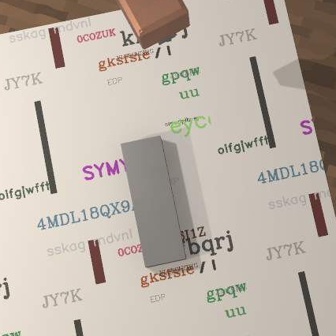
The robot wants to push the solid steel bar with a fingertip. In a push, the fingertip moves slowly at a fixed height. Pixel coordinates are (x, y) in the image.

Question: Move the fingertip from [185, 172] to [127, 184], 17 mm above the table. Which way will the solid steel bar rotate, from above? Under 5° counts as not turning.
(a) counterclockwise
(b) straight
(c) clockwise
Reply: a
